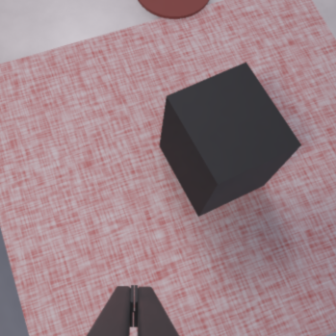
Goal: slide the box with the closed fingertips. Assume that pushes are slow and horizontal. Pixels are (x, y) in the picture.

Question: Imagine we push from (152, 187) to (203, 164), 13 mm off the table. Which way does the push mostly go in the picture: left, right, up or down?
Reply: right

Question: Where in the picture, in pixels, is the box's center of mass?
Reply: (220, 145)

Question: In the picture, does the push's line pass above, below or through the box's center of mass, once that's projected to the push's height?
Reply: Through it

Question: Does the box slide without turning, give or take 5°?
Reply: Yes
